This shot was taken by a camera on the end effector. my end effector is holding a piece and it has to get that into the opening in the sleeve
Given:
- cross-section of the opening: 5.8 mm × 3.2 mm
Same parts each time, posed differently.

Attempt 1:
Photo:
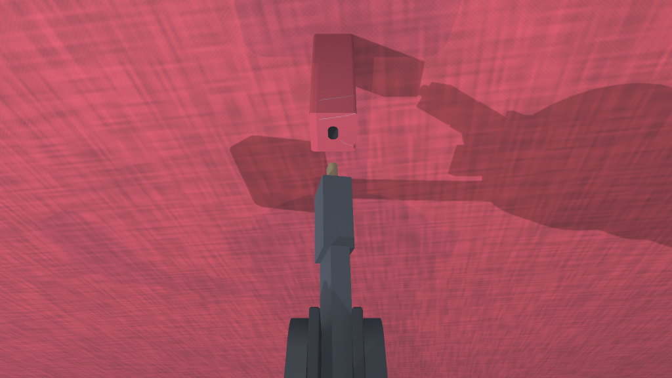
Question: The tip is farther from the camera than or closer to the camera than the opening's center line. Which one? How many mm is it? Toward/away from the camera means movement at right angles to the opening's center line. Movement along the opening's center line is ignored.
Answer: 1.2 mm farther
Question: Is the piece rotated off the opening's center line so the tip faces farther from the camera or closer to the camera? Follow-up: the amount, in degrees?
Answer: 10 deg closer
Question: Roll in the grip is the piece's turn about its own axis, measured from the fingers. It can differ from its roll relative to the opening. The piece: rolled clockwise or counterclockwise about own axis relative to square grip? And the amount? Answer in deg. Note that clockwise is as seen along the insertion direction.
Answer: 12 deg clockwise
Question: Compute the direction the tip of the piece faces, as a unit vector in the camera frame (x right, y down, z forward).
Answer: [-0.02, -0.88, 0.48]

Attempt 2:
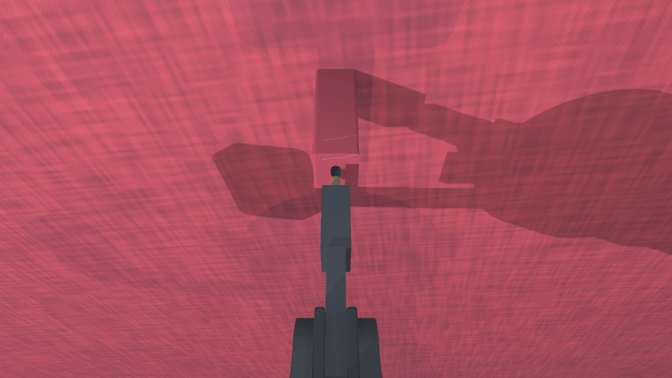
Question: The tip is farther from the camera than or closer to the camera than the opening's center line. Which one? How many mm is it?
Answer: 0.0 mm
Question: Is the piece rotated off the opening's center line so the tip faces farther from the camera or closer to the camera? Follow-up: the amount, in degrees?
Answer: 0 deg
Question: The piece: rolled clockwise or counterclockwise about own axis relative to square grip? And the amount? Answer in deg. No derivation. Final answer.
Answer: 0 deg
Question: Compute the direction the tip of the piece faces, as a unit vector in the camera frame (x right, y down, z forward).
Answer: [0.00, -0.79, 0.62]

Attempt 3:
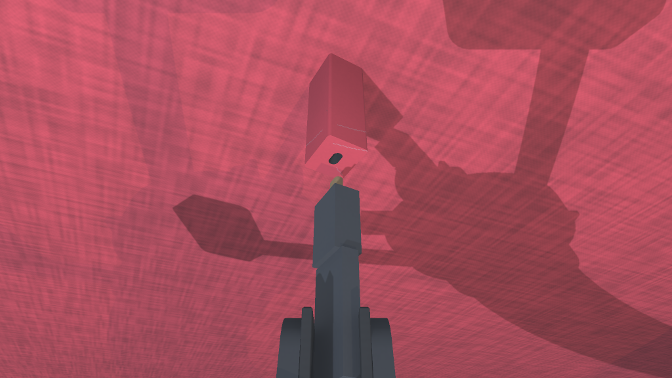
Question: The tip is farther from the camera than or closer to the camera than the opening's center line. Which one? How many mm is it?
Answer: 1.8 mm farther
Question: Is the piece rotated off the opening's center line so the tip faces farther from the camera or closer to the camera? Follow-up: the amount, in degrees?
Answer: 0 deg
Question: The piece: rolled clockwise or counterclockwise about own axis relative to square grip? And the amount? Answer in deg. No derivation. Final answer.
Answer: 28 deg clockwise
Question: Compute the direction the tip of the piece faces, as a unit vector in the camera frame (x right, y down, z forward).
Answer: [0.00, -0.79, 0.62]

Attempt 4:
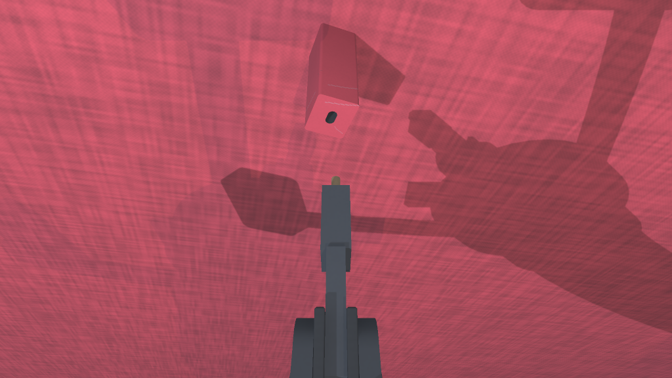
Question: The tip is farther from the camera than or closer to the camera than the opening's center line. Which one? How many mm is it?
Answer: 3.8 mm farther
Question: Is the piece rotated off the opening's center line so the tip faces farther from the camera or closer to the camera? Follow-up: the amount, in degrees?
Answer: 0 deg
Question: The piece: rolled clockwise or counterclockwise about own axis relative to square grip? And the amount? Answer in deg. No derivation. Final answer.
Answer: 0 deg
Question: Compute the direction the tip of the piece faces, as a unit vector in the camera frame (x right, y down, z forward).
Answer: [0.00, -0.79, 0.62]

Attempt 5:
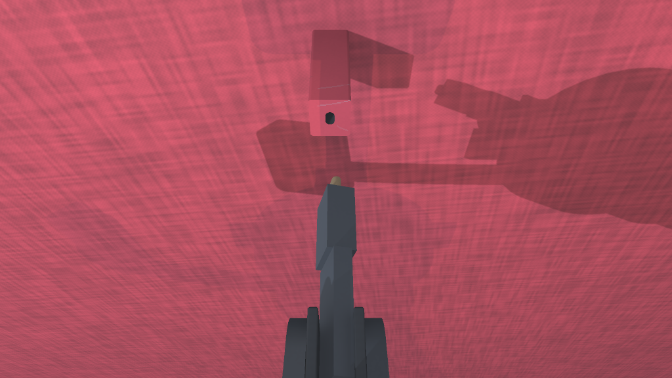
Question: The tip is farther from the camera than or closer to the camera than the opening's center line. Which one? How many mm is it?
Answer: 1.1 mm farther
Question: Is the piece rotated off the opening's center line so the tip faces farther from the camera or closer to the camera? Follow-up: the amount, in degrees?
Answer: 0 deg
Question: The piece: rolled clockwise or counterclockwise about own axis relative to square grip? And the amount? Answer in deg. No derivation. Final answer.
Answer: 15 deg clockwise
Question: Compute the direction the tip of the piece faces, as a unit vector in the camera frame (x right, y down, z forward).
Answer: [0.00, -0.79, 0.62]

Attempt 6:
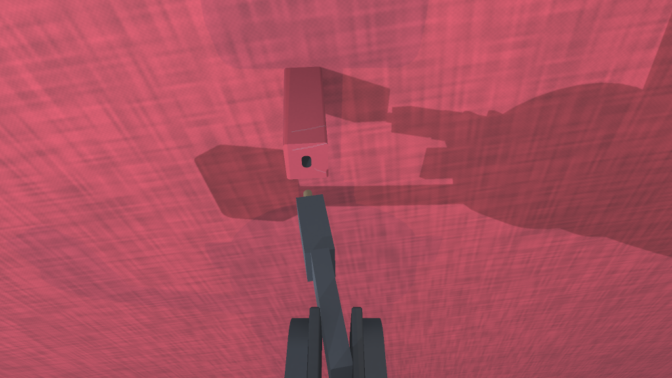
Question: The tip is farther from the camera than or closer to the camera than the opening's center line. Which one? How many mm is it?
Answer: 3.3 mm farther
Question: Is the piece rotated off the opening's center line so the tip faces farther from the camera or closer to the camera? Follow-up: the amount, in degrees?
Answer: 6 deg farther
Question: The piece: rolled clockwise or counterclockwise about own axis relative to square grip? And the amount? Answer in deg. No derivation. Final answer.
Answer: 1 deg counterclockwise
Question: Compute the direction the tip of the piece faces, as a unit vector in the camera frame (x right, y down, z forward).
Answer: [-0.17, -0.69, 0.70]

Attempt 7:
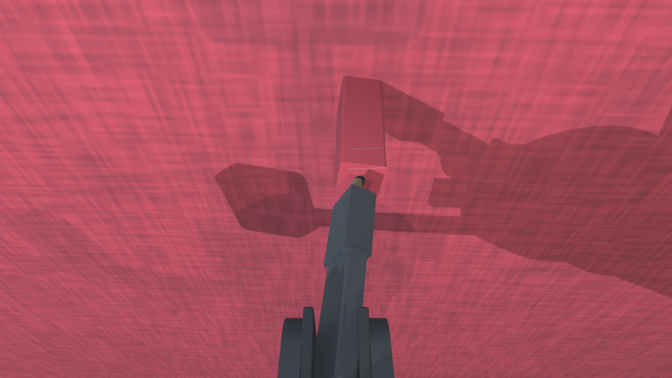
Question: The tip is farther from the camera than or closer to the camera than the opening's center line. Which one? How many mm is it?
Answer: 1.6 mm closer
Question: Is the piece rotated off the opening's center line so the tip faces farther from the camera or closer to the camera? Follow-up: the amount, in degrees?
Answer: 1 deg farther
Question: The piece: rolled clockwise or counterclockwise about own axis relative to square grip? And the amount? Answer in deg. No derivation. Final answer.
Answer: 25 deg clockwise
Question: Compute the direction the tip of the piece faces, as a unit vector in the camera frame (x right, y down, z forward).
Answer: [0.12, -0.78, 0.62]

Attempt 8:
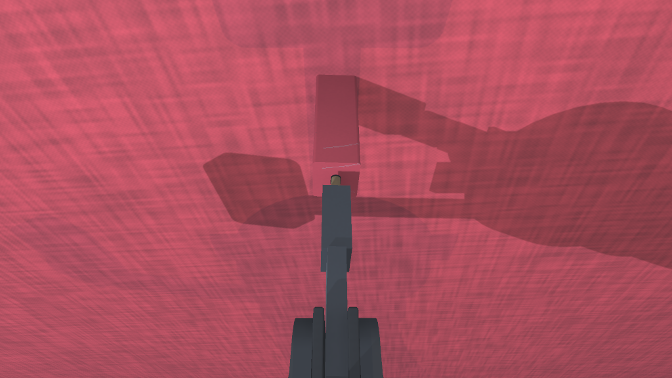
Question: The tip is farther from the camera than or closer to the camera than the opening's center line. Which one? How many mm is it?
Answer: 0.1 mm farther
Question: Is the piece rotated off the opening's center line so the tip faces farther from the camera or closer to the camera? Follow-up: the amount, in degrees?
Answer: 0 deg
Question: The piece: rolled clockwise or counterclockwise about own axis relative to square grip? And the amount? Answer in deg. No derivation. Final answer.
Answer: 2 deg clockwise
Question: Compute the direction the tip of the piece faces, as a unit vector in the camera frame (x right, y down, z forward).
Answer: [0.00, -0.79, 0.62]
